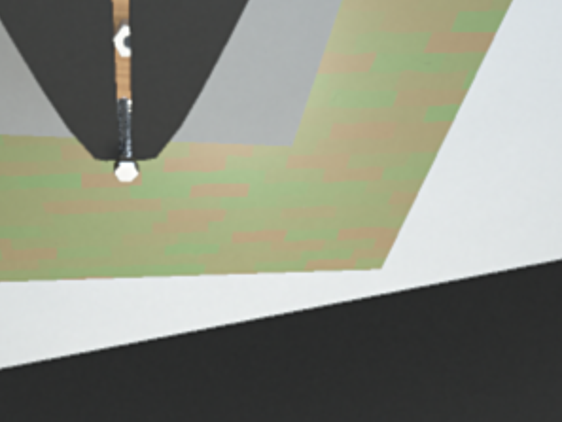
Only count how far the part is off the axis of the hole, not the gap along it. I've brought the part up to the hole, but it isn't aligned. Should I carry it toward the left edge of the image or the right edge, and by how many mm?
The right edge, 3 mm
